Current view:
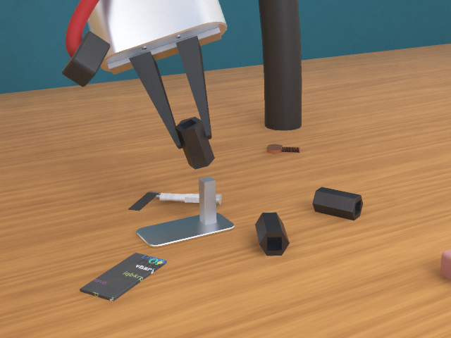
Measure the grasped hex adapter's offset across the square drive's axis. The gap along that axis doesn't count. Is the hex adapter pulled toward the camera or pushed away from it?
pushed
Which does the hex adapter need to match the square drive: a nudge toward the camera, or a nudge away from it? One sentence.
It needs a nudge toward the camera.
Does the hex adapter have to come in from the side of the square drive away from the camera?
Yes
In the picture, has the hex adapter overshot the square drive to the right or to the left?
It has overshot to the left.
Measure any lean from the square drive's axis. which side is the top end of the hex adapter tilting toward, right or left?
left
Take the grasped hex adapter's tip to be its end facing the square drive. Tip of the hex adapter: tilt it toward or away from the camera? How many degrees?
Toward, 13°
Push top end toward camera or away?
away
